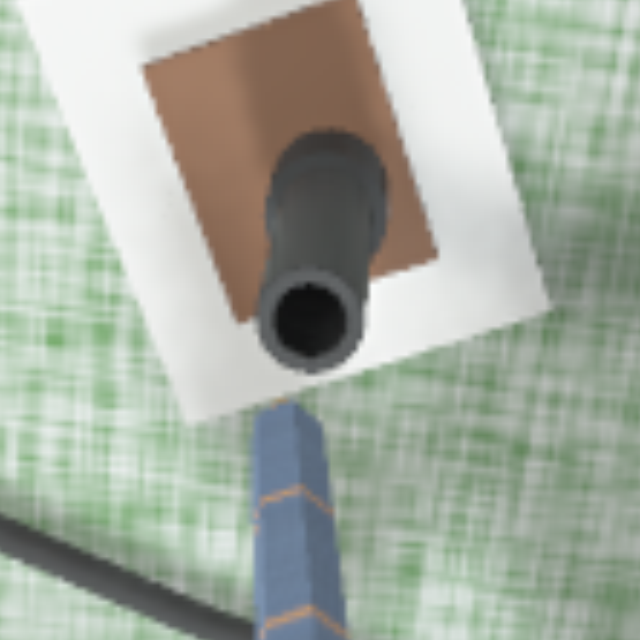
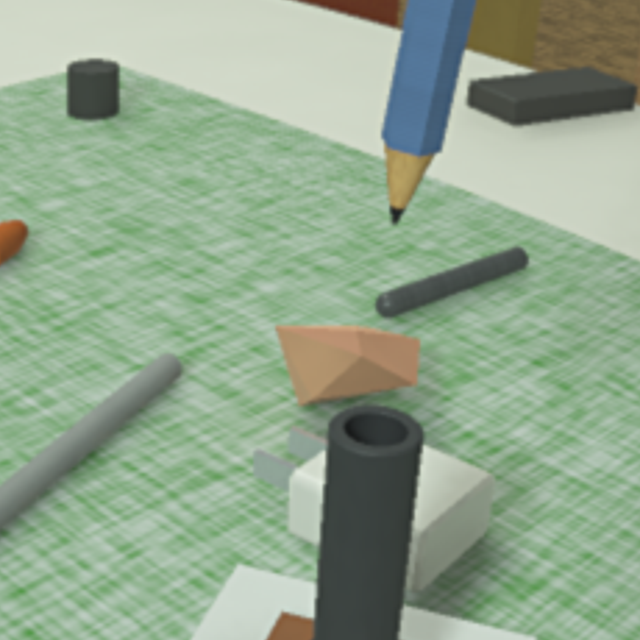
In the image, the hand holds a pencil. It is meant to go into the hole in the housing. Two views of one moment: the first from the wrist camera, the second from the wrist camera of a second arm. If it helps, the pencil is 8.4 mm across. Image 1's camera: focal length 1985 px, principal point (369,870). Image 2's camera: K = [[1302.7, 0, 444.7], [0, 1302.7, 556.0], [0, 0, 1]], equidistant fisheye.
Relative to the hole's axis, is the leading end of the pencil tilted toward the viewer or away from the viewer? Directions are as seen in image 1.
away
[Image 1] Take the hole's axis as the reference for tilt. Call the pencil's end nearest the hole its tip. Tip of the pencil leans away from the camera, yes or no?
Yes
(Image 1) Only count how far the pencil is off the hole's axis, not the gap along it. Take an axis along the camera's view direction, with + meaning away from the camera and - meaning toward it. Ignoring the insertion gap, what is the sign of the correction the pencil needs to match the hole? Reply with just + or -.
+
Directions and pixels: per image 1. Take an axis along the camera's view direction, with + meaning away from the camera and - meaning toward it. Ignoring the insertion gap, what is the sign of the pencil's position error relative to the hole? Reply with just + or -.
-
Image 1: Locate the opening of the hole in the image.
(310,321)
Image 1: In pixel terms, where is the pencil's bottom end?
(283,400)
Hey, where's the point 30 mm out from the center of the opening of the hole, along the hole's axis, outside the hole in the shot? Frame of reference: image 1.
(297,409)
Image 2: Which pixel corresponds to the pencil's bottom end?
(394,223)
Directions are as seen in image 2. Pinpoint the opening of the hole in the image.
(376,428)
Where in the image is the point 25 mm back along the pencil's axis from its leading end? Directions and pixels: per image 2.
(431,48)
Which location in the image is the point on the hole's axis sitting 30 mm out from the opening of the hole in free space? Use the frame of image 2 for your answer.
(396,236)
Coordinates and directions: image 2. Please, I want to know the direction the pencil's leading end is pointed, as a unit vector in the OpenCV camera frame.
[-0.20, 0.77, 0.60]
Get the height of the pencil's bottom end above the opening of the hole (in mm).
31.0 mm
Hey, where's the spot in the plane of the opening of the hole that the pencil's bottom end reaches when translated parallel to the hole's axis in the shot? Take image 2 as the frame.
(373,420)
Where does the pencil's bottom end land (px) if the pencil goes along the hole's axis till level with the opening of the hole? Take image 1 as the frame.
(298,310)
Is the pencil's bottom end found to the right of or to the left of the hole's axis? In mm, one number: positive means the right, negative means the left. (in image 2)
-0.5
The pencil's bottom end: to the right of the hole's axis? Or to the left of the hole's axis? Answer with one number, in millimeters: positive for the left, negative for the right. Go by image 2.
0.5
